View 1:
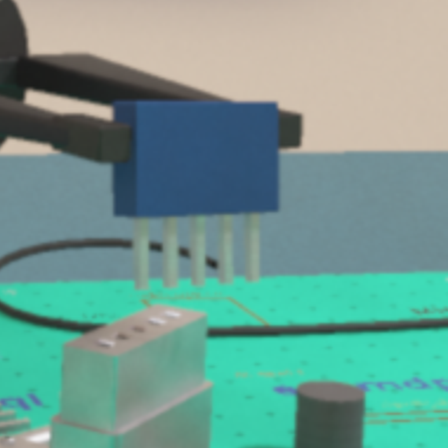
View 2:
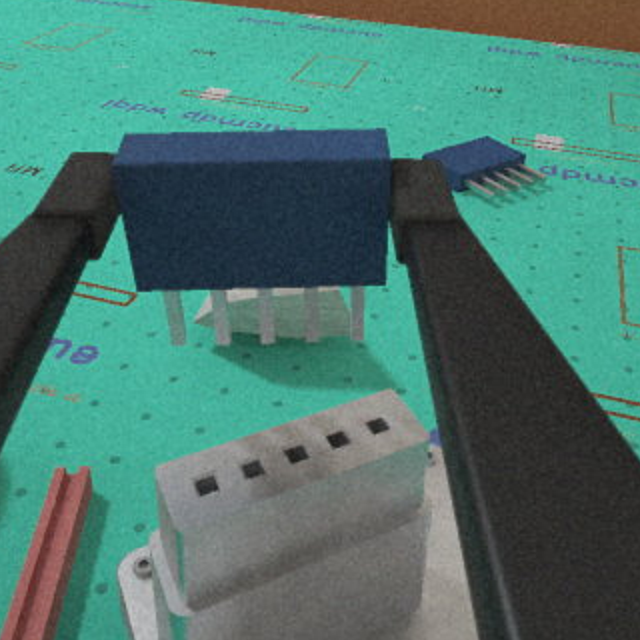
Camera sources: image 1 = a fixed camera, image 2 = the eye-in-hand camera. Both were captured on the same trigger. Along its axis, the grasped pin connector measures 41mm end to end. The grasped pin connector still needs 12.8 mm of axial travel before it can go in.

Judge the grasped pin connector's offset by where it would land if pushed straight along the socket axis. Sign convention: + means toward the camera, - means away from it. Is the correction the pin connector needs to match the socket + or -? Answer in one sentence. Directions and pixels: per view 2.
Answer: The correction is +.
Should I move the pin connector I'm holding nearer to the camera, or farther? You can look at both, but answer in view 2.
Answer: I should move it nearer.
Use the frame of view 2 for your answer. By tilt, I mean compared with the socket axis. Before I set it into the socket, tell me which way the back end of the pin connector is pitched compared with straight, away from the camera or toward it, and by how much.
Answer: Toward the camera by 8°
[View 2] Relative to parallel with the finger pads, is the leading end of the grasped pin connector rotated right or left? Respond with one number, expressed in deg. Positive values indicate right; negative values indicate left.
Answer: 3
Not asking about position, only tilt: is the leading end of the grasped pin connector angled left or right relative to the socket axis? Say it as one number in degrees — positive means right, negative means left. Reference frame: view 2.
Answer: 3
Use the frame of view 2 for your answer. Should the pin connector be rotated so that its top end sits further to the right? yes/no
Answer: yes
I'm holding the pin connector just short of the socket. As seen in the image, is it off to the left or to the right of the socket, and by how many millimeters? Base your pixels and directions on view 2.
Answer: To the left, 5 mm
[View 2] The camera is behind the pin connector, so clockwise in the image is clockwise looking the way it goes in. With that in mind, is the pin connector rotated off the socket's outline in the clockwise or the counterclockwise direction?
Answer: It's rotated off in the clockwise direction.
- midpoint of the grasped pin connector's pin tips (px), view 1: (198, 285)
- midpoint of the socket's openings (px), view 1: (137, 328)
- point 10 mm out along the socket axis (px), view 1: (139, 285)
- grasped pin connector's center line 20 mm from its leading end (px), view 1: (197, 196)
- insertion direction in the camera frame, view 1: [-0.04, 1.00, 0.07]
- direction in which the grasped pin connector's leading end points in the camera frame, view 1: [0.00, 1.00, -0.07]
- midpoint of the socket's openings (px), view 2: (296, 452)
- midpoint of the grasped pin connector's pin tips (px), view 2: (268, 338)
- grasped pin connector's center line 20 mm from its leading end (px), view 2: (262, 253)
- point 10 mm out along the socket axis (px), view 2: (297, 407)
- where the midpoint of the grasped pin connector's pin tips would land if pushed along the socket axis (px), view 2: (268, 393)
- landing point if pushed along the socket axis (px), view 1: (195, 341)
